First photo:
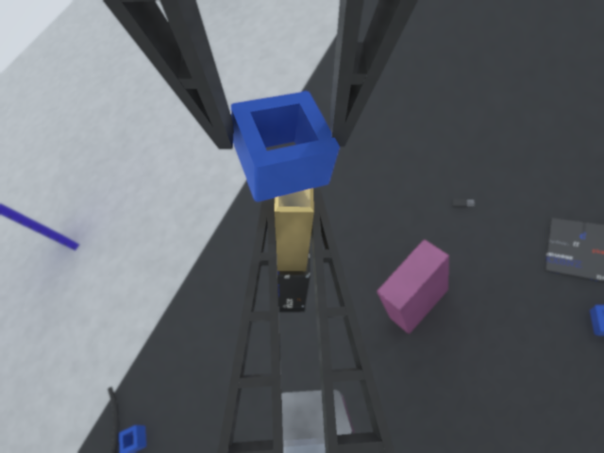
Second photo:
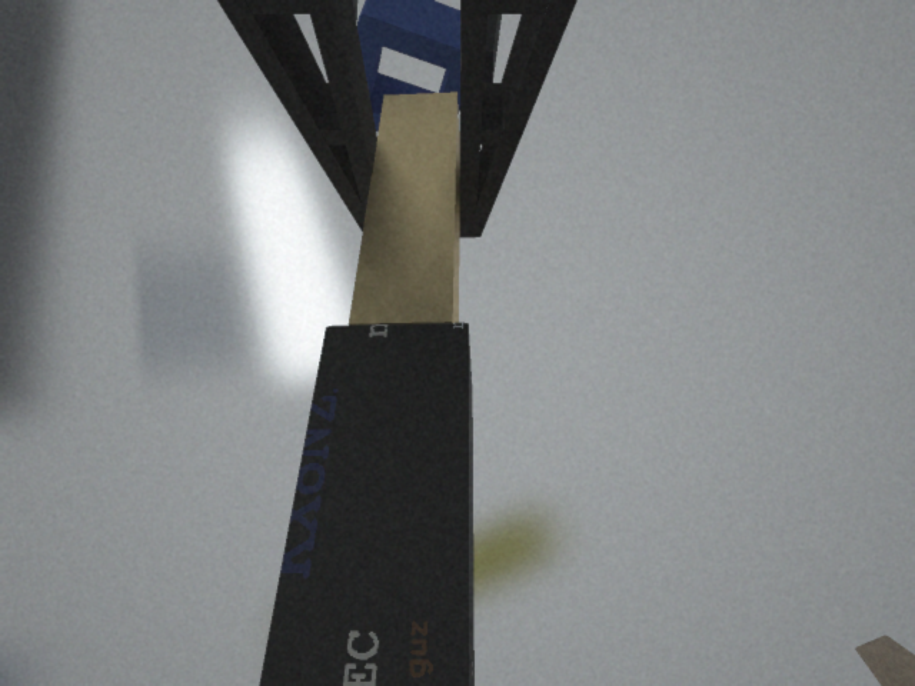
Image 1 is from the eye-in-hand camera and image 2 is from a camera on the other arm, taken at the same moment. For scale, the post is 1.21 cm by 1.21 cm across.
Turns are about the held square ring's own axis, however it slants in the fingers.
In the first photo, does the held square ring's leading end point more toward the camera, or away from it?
Away
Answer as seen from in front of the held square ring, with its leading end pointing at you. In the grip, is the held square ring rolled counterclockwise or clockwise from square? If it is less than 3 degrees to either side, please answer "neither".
Clockwise
